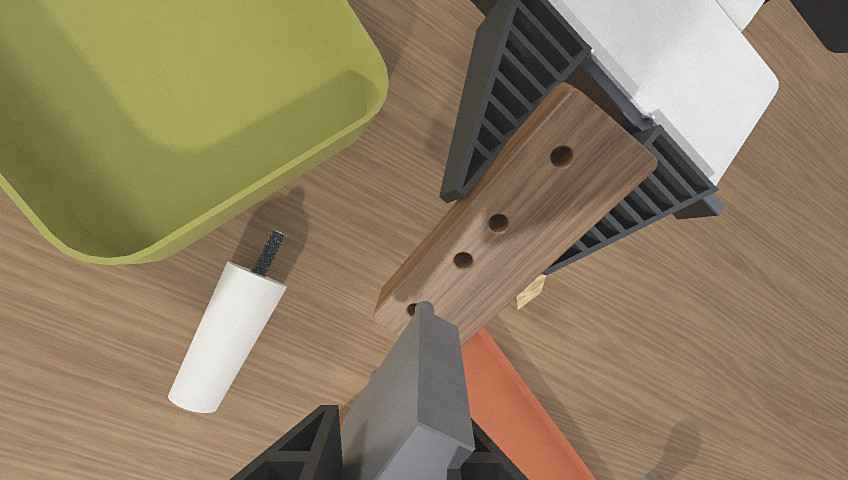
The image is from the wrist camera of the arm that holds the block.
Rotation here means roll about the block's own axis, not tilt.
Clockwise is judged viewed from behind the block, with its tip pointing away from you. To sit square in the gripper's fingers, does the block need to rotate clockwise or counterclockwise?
Counterclockwise
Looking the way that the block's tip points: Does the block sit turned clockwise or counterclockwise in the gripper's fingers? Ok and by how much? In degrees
Clockwise, 31 degrees
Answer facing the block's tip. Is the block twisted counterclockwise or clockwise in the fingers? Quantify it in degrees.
Counterclockwise, 31 degrees
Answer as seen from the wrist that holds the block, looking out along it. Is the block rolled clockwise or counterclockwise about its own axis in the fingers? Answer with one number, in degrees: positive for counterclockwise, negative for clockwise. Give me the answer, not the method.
-31
